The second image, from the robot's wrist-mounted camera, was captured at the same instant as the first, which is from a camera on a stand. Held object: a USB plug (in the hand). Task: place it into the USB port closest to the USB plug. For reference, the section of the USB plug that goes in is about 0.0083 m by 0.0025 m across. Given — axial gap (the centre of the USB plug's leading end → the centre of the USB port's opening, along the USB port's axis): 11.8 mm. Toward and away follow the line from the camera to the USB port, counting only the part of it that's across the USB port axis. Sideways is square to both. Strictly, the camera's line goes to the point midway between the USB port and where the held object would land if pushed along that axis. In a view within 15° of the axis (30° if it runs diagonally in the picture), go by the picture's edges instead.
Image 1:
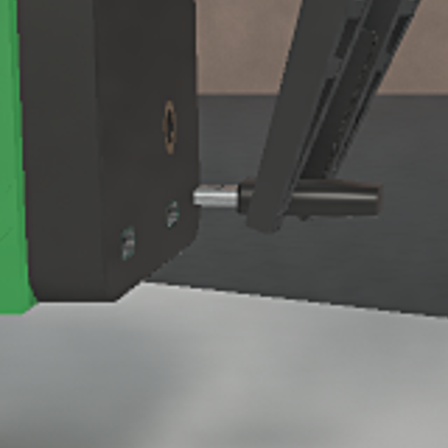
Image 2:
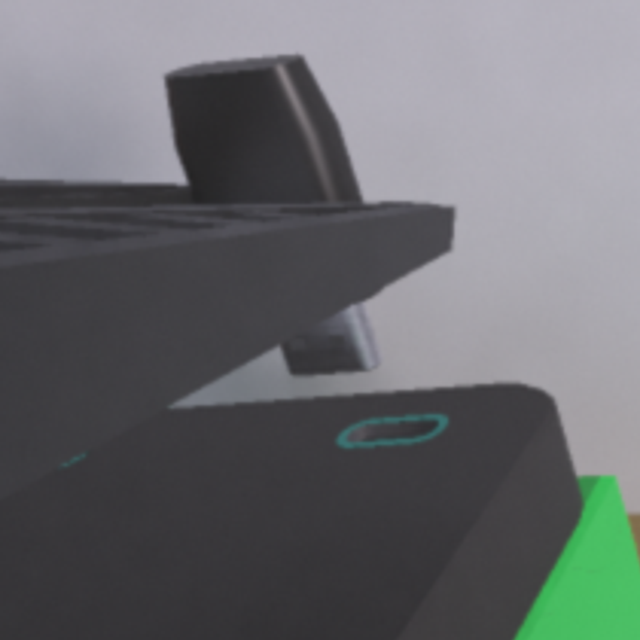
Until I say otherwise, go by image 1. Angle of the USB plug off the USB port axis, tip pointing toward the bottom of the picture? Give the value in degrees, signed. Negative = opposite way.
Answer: -2
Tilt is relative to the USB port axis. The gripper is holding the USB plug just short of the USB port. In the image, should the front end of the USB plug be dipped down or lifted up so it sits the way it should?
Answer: down
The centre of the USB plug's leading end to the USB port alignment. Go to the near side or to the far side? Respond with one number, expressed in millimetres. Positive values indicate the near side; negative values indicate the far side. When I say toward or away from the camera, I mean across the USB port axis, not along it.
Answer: -3.4
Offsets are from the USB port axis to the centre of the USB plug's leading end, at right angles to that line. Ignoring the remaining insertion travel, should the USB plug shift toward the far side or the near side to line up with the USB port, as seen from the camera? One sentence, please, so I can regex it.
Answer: It should shift toward the far side.
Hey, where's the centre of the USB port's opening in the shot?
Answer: (127, 242)
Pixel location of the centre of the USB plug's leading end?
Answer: (197, 195)
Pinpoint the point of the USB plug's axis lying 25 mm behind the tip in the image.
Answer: (359, 199)
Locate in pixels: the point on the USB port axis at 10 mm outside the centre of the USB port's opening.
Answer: (190, 242)
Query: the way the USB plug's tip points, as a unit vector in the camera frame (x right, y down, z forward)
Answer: [-0.98, -0.04, 0.20]
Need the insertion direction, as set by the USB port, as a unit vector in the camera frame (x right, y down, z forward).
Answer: [-0.97, 0.00, 0.22]
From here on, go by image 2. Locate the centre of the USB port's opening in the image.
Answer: (392, 431)
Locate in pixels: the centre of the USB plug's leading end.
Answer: (337, 368)
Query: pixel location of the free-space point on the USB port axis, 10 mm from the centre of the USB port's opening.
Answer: (362, 342)
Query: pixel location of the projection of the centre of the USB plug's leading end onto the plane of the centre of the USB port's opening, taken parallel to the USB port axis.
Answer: (376, 478)
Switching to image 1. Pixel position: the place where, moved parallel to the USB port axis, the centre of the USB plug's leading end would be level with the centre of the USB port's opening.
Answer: (122, 195)
